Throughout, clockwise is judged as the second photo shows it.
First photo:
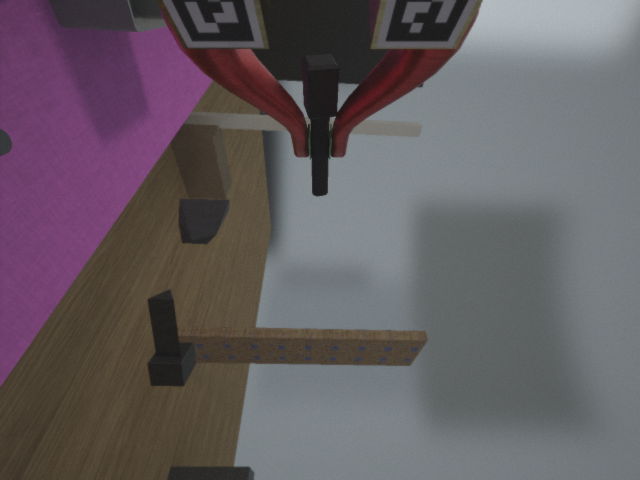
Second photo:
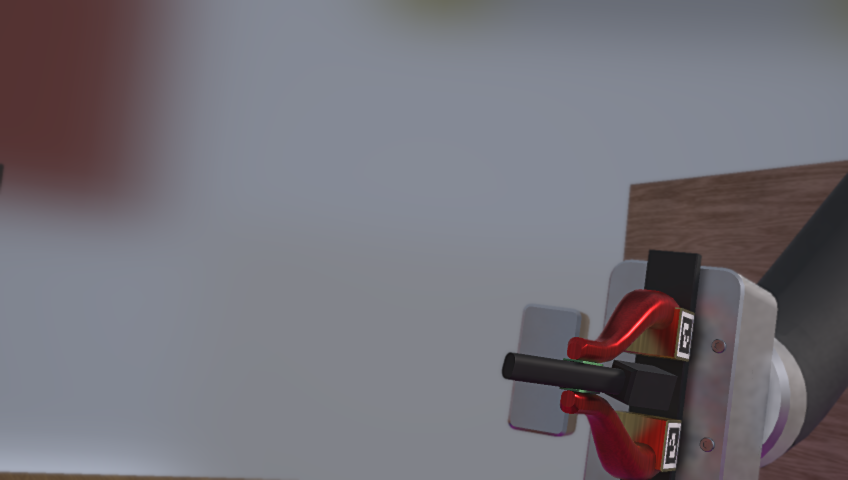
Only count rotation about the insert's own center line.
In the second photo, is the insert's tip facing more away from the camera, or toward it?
toward
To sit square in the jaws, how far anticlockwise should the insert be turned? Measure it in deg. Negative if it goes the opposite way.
12
